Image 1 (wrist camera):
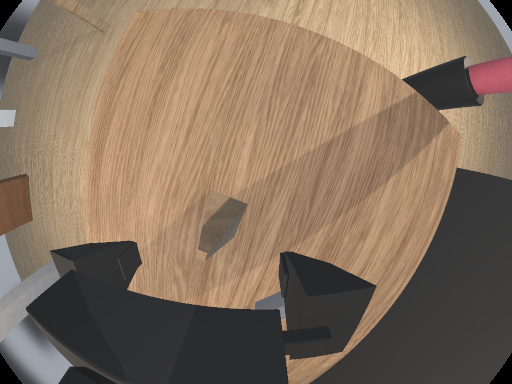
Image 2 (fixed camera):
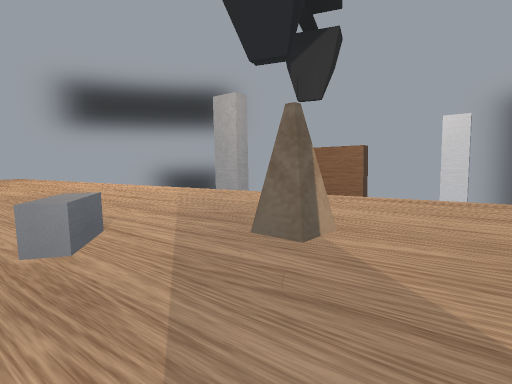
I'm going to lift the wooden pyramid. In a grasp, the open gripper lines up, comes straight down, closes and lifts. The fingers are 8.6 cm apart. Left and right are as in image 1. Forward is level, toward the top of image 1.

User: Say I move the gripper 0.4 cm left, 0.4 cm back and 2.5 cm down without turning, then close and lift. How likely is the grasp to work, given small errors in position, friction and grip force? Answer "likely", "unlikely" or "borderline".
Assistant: likely
